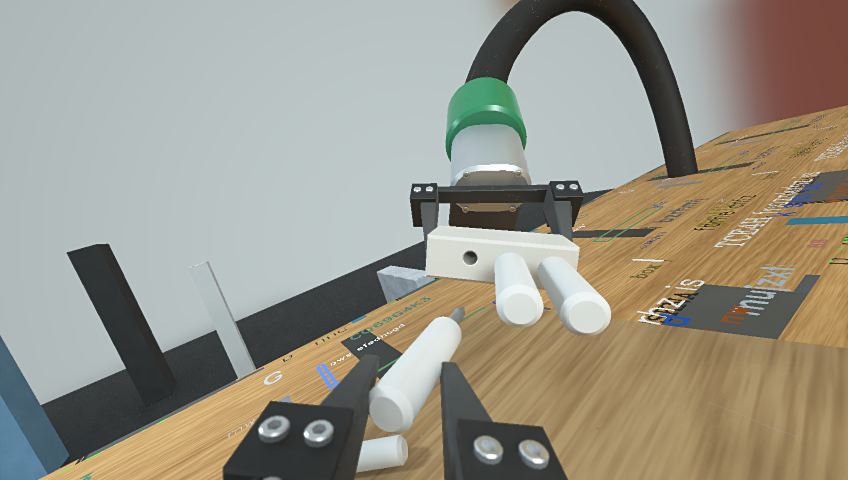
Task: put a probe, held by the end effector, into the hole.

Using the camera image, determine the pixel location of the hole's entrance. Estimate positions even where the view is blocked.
(470, 258)
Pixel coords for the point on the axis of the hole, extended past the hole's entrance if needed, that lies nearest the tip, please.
(469, 261)
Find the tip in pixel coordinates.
(463, 307)
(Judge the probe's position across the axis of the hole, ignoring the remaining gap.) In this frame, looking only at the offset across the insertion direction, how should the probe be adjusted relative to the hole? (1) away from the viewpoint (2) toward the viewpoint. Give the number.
2
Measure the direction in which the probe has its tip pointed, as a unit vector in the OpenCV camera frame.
[0.37, -0.15, 0.92]
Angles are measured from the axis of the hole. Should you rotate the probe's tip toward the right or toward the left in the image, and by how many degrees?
Toward the left, 9°
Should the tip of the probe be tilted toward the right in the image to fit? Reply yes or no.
no
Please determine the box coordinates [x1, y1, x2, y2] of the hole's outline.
[463, 251, 477, 265]
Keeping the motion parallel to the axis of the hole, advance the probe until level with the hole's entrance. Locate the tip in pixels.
(464, 303)
